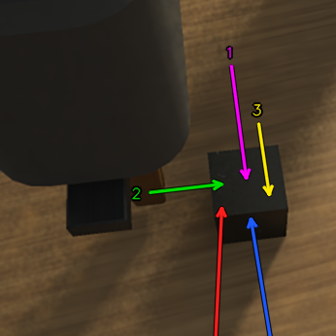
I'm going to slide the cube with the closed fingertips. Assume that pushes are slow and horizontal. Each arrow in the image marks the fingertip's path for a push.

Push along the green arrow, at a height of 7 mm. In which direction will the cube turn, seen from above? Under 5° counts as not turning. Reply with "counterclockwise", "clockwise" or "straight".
clockwise
